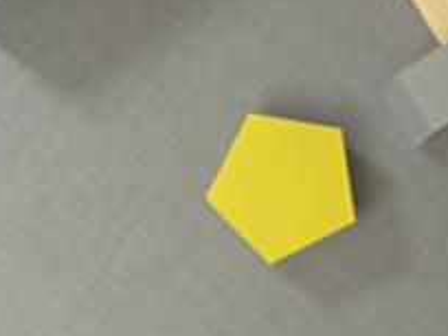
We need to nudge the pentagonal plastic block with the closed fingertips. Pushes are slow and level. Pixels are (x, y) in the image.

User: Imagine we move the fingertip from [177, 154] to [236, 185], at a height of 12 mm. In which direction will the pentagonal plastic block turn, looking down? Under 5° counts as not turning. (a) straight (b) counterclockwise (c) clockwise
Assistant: b
